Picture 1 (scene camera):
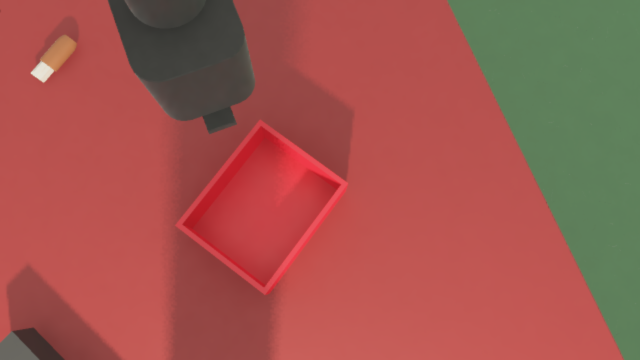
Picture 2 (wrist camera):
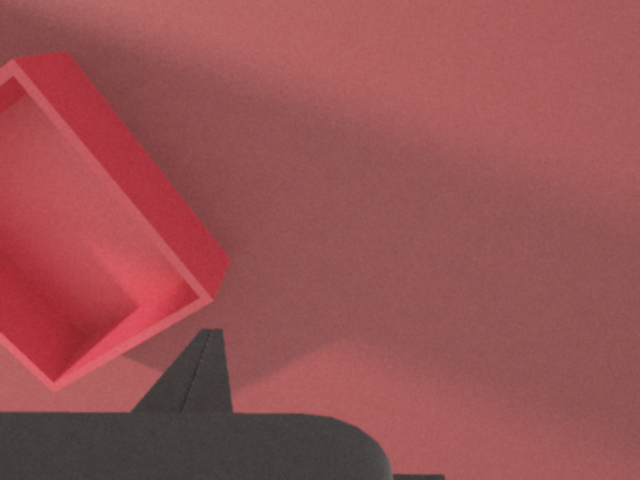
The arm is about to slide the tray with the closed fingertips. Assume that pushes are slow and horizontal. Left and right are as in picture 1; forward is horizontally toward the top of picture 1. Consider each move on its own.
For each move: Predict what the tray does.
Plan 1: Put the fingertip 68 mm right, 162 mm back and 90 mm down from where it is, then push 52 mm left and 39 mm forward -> It slides, and turns clockwise by about 25° (seen from above).
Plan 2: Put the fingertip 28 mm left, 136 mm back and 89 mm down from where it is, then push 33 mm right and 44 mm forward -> It slides, and turns clockwise by about 10° (seen from above).
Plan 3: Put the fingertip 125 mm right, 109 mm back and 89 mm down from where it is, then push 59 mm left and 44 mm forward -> It slides, and turns counterclockwise by about 20° (seen from above).
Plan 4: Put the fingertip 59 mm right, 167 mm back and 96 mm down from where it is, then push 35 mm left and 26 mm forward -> It slides, and turns clockwise by about 15° (seen from above).
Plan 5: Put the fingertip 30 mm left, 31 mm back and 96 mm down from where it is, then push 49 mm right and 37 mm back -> It slides along with almost no turn.
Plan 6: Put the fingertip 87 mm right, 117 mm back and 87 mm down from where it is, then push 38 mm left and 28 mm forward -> It slides along with almost no turn.
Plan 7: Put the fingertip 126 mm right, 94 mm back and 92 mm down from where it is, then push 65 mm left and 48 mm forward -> It slides, and turns counterclockwise by about 30° (seen from above).
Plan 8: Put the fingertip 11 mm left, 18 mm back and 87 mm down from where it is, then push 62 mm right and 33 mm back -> It slides, and turns clockwise by about 30° (seen from above).
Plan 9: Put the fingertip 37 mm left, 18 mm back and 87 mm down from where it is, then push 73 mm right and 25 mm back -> It slides, and turns clockwise by about 20° (seen from above).
